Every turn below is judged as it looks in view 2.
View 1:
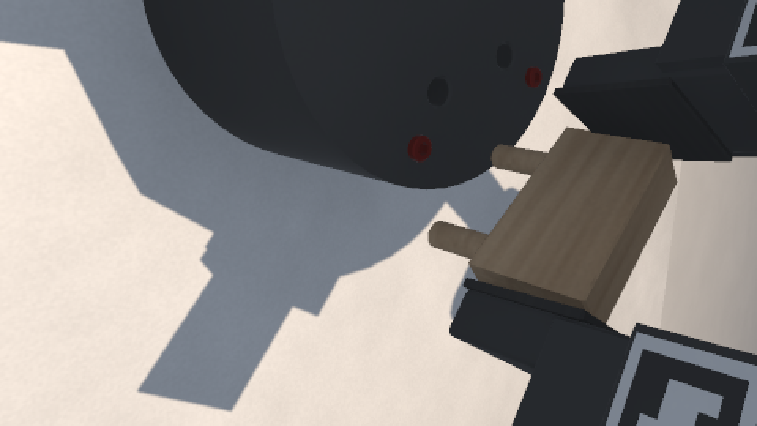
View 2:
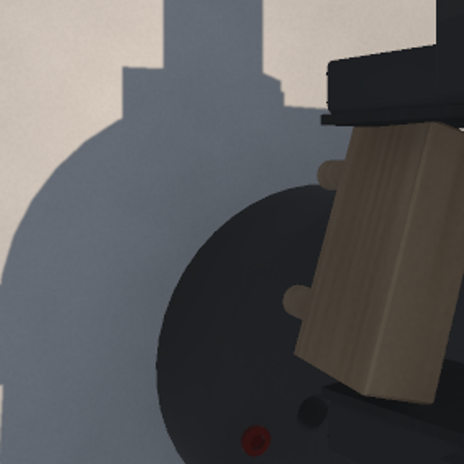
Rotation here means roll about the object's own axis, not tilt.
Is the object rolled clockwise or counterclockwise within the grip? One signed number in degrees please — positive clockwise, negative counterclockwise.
17
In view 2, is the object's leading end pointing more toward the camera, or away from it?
away
